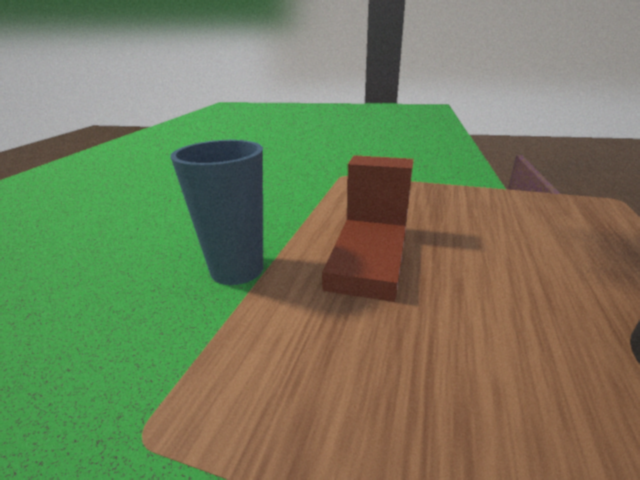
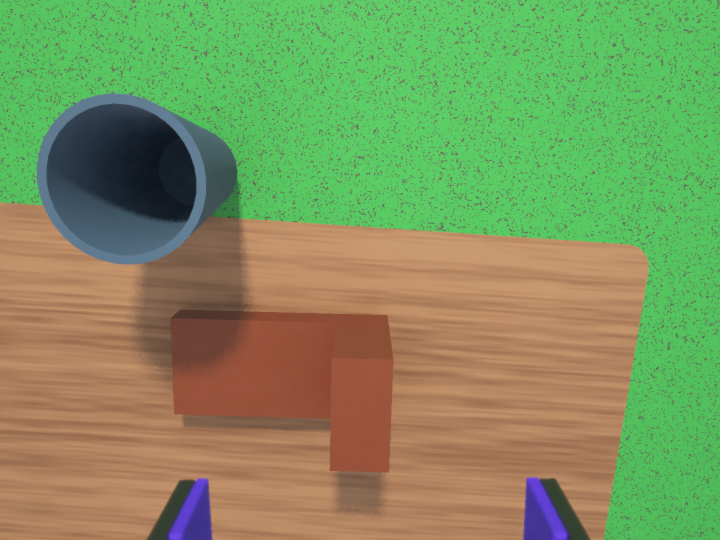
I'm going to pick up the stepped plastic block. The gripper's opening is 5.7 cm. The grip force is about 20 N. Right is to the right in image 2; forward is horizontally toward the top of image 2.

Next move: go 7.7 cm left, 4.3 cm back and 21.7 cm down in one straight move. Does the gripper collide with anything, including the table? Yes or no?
Yes
